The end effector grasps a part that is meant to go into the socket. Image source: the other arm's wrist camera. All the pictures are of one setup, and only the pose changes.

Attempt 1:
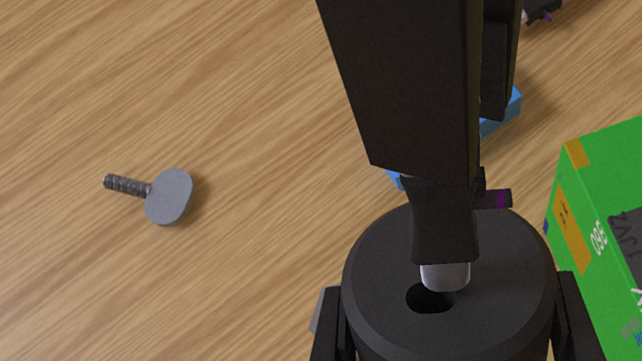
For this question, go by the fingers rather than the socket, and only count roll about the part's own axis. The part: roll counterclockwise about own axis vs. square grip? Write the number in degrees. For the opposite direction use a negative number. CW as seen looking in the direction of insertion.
23

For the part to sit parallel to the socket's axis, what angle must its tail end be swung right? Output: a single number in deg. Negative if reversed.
-1

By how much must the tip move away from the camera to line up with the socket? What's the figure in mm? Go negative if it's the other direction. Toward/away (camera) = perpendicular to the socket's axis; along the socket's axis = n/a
-2.2
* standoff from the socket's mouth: 2.5 mm

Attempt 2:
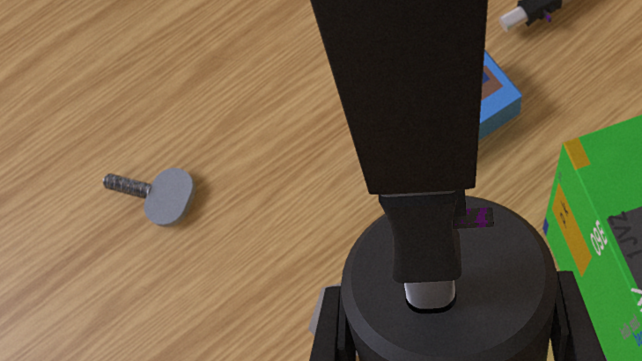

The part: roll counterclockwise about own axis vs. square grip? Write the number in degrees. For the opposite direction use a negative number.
0

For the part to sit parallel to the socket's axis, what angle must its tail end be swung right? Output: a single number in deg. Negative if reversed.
0

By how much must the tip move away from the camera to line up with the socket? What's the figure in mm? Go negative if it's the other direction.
0.0
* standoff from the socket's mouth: 1.1 mm

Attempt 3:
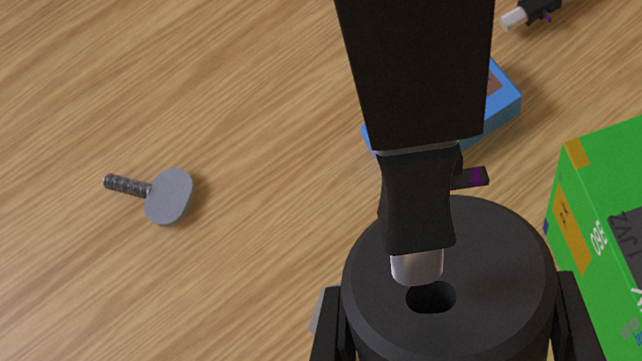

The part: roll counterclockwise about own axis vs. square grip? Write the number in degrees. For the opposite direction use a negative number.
3

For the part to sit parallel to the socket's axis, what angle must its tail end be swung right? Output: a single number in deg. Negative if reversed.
-4

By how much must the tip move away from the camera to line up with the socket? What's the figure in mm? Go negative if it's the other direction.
0.0
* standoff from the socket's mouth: 8.5 mm

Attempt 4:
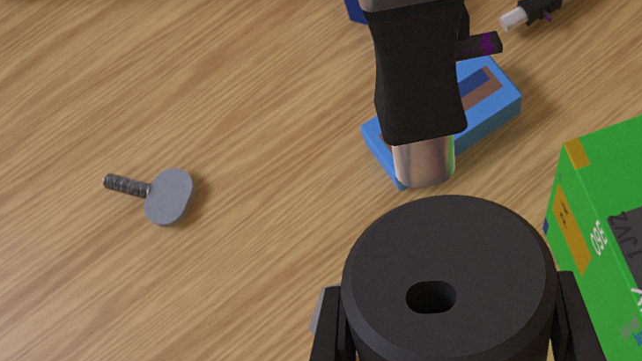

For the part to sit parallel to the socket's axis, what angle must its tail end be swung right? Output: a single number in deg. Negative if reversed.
0

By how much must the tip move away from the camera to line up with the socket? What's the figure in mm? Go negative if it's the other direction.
-2.0
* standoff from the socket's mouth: 30.0 mm

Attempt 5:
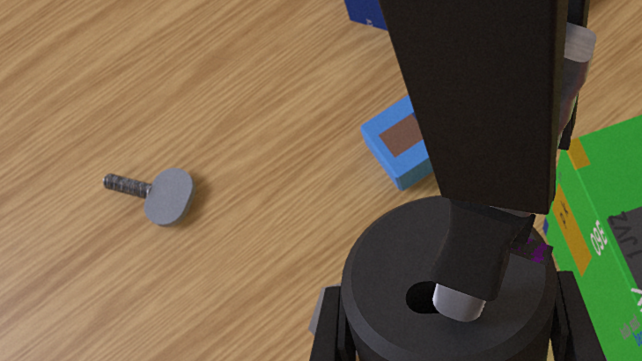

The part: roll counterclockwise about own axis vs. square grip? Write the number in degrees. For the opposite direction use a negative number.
-1

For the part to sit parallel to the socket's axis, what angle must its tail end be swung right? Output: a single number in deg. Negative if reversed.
-12

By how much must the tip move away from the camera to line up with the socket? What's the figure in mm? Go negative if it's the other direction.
3.6
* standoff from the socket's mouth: 2.8 mm

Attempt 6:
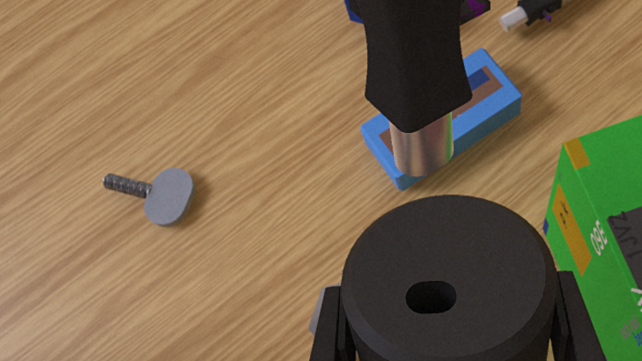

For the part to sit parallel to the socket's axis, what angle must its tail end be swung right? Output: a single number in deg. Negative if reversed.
0

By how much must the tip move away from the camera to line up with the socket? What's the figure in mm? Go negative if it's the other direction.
-1.4
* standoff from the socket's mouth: 33.5 mm
